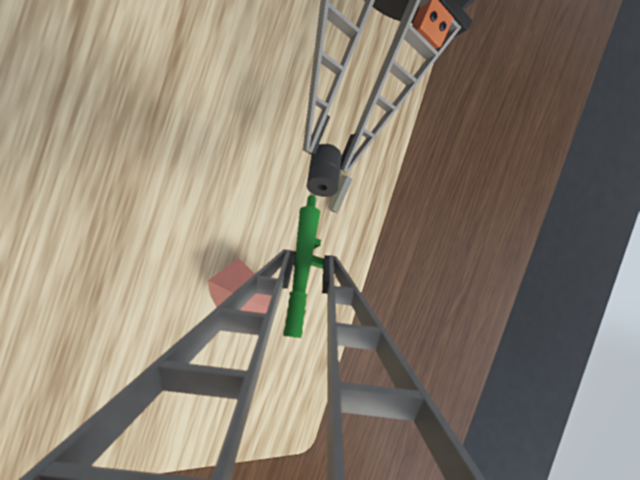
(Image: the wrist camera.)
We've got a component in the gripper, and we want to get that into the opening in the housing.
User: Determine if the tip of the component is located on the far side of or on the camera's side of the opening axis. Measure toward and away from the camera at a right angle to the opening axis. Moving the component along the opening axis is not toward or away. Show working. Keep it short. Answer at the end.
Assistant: Leading end at (312, 196), opening at (322, 187)
Gap along the axis ≈ 11.2 mm
Pushed straight in, it lands at (314, 177)
Its miss has a component of 8.6 px towards the camera
Scale that way ≈ 1.18 px/mm
Offset = 8.6 / 1.18 = 7.3 mm
=> camera's side
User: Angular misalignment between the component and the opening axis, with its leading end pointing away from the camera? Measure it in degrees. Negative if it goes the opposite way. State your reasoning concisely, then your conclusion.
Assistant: If it were straight, the component would be seen about 56° from end-on
It's seen about 58° from end-on
Its rear end leans 58 - 56 = 2° away from the camera, so its leading end points towards the camera
=> -2
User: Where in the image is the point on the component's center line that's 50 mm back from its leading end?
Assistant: (297, 299)
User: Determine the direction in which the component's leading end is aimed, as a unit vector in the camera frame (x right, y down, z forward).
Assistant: [0.11, -0.91, 0.39]
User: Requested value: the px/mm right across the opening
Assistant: 1.9
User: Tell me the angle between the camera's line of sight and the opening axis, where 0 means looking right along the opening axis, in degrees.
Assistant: 54 degrees
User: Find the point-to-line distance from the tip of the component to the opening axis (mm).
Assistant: 8.5 mm
